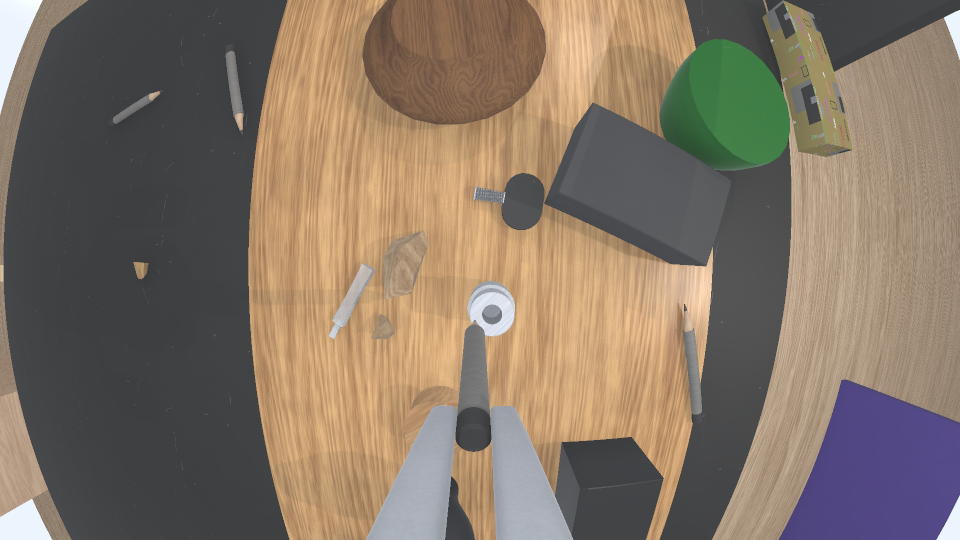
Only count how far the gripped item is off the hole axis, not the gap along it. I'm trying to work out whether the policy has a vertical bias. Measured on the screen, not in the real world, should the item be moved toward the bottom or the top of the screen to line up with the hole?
Top

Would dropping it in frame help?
No

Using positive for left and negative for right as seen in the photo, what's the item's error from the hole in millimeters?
+8.8 mm

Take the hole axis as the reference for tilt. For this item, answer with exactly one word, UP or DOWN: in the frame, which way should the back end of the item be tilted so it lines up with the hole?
UP

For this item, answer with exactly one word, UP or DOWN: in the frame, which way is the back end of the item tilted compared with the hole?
DOWN
